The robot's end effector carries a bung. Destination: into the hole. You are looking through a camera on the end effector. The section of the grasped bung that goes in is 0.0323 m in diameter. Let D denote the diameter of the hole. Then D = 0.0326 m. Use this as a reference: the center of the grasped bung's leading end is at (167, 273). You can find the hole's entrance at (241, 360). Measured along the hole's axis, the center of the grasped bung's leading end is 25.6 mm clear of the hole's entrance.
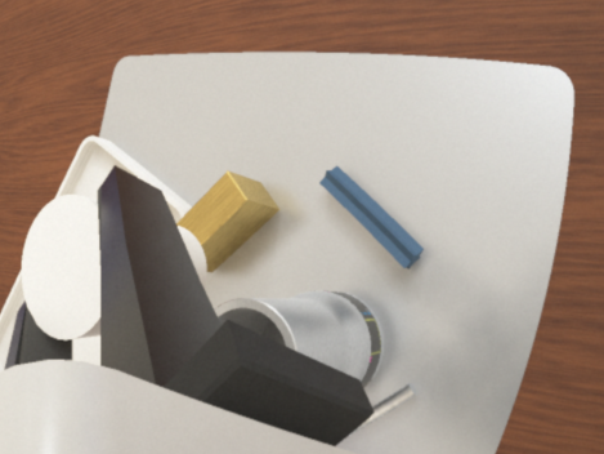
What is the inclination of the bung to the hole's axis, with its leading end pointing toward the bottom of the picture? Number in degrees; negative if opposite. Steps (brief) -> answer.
Leading end at (167, 273)
30 mm back along its center line: (89, 268)
If it were straight, that would be at (88, 266)
The difference has a component of 2.2 px toward the bottom of the picture
At about 4.06 px/mm, that's 2.2 / 4.06 = 0.5 mm
Its rear end leans asin(0.5 / 30) = 1° that way, so its leading end points toward the top of the picture
Answer: -1
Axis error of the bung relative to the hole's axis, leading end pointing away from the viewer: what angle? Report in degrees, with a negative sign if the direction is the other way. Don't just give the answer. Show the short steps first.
If it were straight, the bung would be seen about 40° from end-on
It's seen about 40° from end-on
Its rear end leans 40 - 40 = 0°
Answer: 0
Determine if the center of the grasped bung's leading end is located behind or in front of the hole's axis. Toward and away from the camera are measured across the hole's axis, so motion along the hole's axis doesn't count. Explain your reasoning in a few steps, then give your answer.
Leading end at (167, 273), hole at (241, 360)
Gap along the axis ≈ 25.6 mm
Pushed straight in, it lands at (218, 277)
Its miss has a component of 22.0 px away from the viewer
Scale that way ≈ 2.64 px/mm
Offset = 22.0 / 2.64 = 8.3 mm
Answer: Behind
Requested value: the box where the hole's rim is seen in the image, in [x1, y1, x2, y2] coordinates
[199, 307, 288, 412]
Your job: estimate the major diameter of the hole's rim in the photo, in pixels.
104
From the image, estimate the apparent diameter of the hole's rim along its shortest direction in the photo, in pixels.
88
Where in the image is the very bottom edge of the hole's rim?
(240, 412)
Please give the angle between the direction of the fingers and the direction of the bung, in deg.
59
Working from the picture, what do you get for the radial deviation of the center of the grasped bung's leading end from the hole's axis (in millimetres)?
27.4
